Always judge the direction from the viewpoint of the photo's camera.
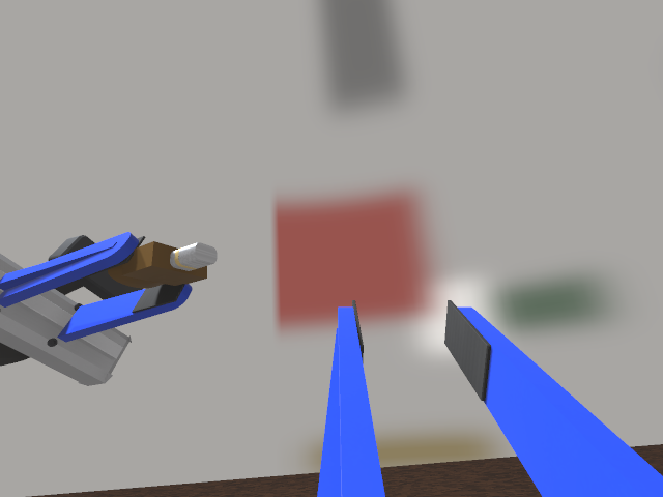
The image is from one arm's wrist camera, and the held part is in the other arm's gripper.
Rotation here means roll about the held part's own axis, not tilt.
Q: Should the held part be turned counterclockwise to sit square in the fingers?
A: No
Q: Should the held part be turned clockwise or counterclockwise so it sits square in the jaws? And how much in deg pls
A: Clockwise, 27°
